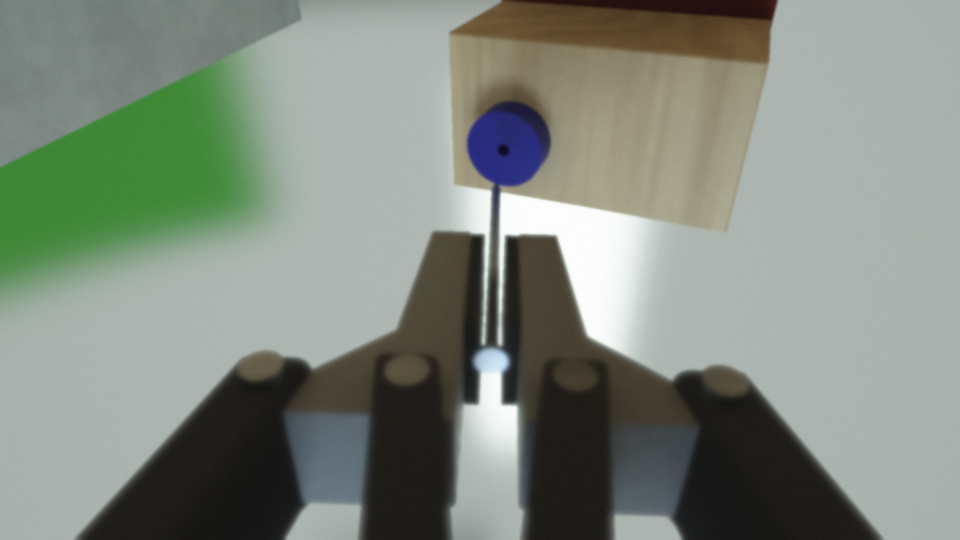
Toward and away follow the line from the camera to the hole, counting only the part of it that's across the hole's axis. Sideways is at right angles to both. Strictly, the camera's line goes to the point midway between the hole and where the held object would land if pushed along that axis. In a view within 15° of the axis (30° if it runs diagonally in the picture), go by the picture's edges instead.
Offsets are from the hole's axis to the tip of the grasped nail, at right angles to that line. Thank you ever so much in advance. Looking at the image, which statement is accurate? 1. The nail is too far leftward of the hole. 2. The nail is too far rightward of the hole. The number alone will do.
2
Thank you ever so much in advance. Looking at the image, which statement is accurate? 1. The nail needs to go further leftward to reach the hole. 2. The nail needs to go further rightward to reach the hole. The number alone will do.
1
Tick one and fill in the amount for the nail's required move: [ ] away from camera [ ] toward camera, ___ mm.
Toward camera, 2 mm
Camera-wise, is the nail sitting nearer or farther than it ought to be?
farther
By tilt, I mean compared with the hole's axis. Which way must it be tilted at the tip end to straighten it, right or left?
right
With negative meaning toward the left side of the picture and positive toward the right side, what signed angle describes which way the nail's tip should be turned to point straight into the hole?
+15°
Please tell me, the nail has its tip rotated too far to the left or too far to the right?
Too far to the left.
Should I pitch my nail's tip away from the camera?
No.
